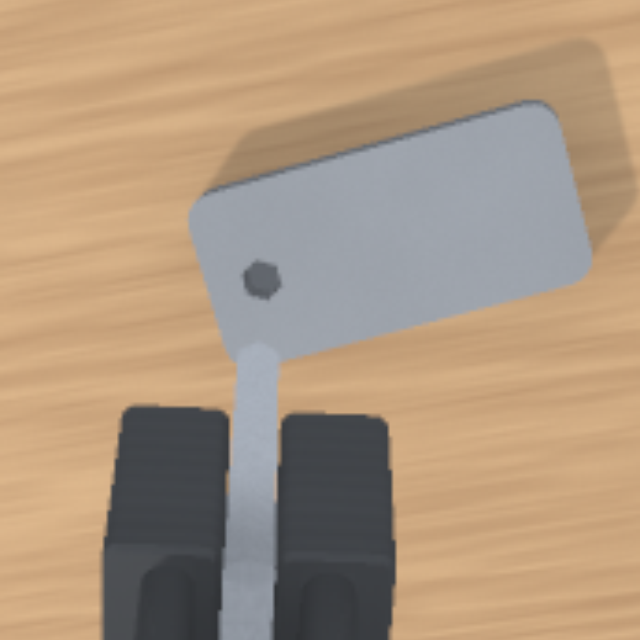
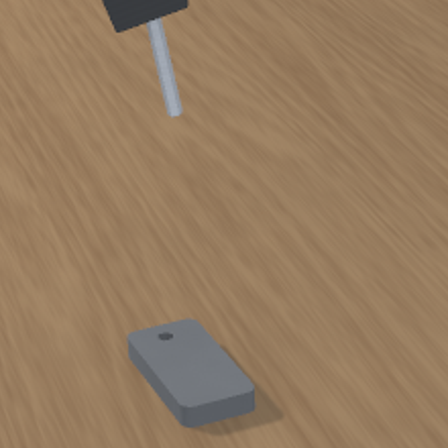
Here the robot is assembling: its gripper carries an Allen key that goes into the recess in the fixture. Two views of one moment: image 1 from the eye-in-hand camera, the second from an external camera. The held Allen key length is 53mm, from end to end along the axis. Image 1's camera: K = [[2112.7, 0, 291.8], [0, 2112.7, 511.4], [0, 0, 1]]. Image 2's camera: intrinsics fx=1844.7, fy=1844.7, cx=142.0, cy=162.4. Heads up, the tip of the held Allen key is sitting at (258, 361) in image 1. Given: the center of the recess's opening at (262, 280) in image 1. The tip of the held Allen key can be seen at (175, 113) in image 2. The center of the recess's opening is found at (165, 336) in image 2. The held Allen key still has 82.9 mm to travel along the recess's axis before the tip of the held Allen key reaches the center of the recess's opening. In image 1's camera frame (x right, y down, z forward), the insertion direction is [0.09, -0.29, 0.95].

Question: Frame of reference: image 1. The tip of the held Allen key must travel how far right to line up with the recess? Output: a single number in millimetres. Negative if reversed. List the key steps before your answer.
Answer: Tip at (258, 361), recess at (262, 280)
Gap along the axis ≈ 82.9 mm
Pushed straight in, it lands at (323, 231)
Its miss has a component of 61.7 px right
Scale that way ≈ 7.17 px/mm
Offset = 61.7 / 7.17 = 8.6 mm
Final answer: -8.6
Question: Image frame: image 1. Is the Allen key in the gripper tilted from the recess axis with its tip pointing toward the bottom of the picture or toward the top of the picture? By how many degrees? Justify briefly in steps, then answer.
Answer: Tip at (258, 361)
50 mm back along its center line: (247, 594)
If it were straight, that would be at (187, 500)
The difference has a component of 95.2 px toward the bottom of the picture
At about 12.09 px/mm, that's 95.2 / 12.09 = 7.9 mm
Its rear end leans asin(7.9 / 50) = 9° that way, so its tip points toward the top of the picture
Final answer: 9° up
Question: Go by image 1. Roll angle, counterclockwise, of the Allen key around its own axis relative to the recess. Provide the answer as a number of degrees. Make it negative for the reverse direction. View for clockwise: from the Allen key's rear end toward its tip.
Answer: -19
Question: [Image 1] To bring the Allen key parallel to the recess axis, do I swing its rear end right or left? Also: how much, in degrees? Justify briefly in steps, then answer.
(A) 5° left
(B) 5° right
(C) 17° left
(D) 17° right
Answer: Tip at (258, 361)
50 mm back along its center line: (247, 594)
If it were straight, that would be at (187, 500)
The difference has a component of 57.7 px right
At about 12.59 px/mm, that's 57.7 / 12.59 = 4.6 mm
Its rear end leans asin(4.6 / 50) = 5° that way, so its tip points left
Final answer: A
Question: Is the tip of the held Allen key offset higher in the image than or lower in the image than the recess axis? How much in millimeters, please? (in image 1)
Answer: 6.9 mm higher
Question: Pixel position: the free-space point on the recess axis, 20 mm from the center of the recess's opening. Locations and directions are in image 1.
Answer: (245, 307)
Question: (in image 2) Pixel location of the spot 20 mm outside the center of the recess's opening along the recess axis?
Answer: (162, 282)
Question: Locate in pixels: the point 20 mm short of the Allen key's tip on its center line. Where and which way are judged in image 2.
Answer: (162, 57)
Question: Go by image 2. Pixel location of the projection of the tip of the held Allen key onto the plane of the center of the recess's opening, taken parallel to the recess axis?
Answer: (189, 346)
